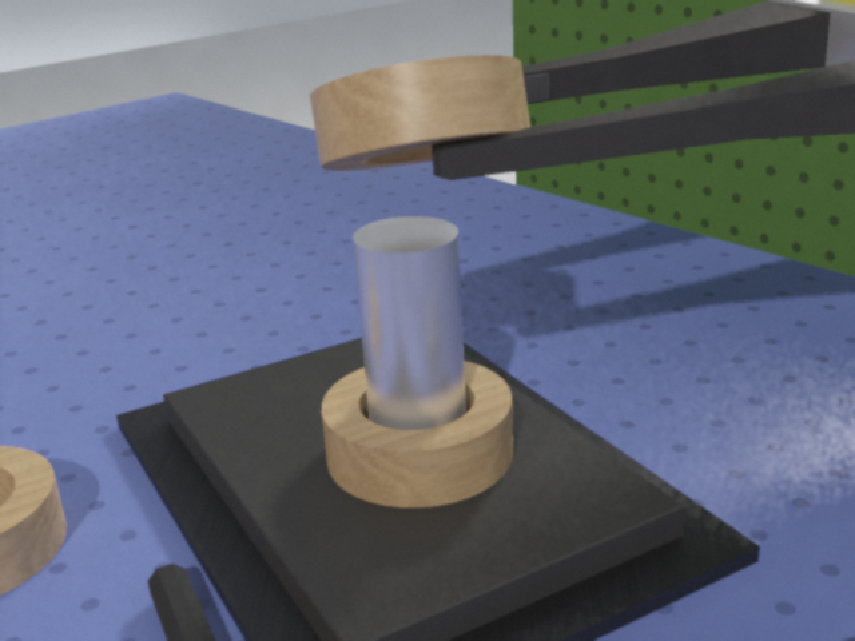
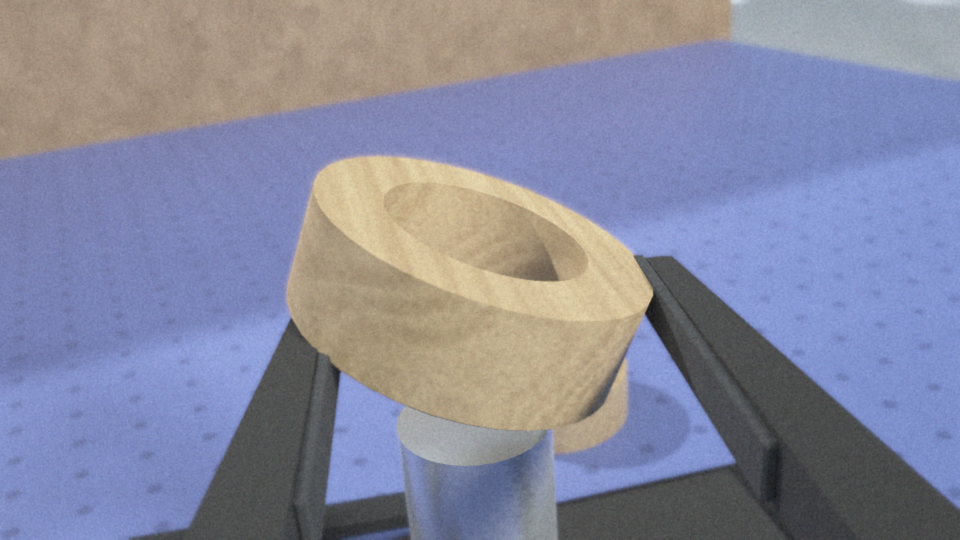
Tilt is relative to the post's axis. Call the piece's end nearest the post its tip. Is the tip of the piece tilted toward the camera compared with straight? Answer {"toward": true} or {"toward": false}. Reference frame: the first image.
{"toward": true}
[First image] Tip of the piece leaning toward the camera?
Yes
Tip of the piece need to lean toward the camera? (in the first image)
No
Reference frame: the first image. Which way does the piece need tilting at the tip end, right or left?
Left
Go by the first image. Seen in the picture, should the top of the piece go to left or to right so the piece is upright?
right
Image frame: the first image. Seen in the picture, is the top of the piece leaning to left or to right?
left
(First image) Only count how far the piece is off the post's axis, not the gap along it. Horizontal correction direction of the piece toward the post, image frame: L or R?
L
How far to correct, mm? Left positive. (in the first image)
5.3 mm
